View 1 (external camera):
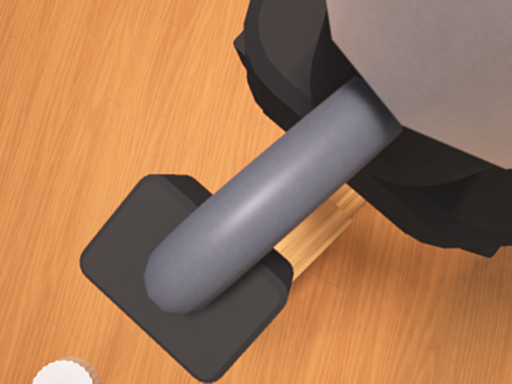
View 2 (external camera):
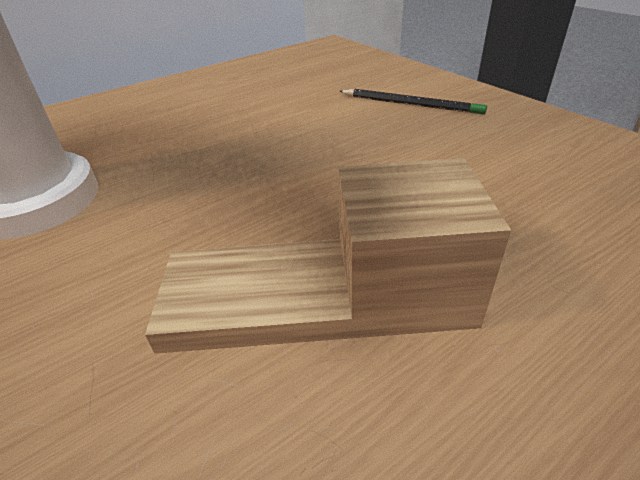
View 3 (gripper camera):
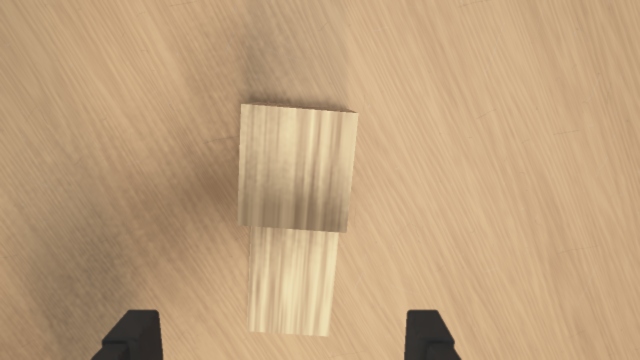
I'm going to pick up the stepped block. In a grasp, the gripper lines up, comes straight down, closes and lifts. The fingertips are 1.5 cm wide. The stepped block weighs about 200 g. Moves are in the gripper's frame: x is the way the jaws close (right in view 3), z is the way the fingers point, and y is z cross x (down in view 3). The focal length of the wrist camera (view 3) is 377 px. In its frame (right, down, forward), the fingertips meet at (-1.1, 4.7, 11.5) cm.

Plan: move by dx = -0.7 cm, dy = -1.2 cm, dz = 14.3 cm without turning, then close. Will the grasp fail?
No.
